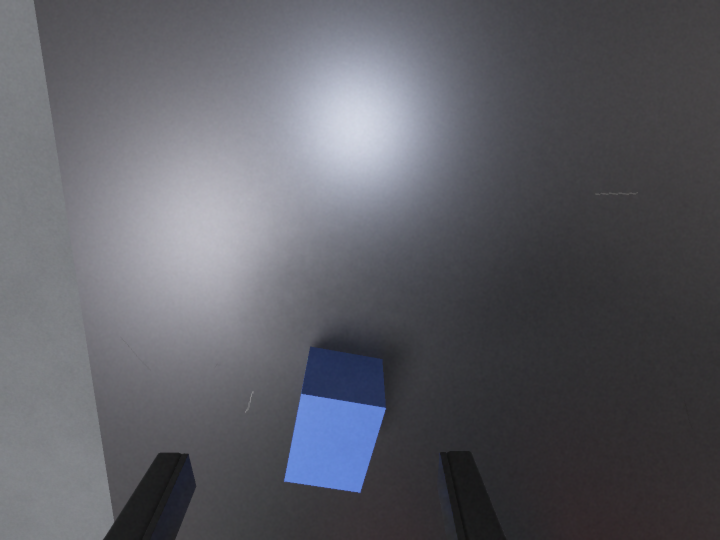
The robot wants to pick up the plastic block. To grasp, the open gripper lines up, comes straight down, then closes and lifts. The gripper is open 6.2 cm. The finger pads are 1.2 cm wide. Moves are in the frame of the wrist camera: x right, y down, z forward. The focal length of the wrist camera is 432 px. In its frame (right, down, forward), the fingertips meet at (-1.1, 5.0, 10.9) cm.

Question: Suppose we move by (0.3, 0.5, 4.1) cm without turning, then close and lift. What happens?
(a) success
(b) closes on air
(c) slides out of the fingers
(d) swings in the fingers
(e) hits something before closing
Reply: a

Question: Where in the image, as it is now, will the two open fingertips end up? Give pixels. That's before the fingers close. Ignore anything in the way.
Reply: (248, 427) and (426, 426)

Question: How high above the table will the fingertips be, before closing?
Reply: 1.7 cm

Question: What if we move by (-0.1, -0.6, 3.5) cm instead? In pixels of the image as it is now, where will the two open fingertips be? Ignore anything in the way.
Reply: (230, 404) and (416, 403)
